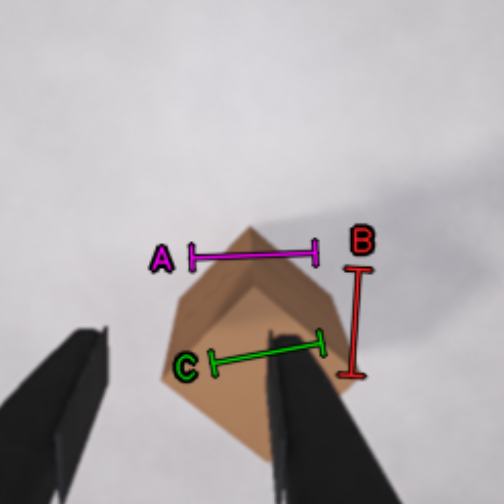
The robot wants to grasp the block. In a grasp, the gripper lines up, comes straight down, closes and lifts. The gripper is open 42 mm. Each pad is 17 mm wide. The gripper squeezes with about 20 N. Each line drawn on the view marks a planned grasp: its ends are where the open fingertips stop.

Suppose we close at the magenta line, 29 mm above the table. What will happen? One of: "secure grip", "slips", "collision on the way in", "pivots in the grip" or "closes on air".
slips
